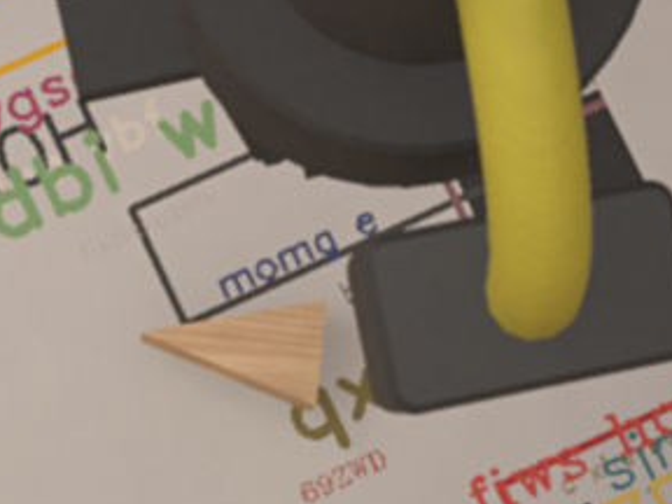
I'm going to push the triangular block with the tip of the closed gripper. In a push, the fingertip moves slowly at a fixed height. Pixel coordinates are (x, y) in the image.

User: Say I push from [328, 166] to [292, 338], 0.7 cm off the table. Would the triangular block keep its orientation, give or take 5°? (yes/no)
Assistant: no
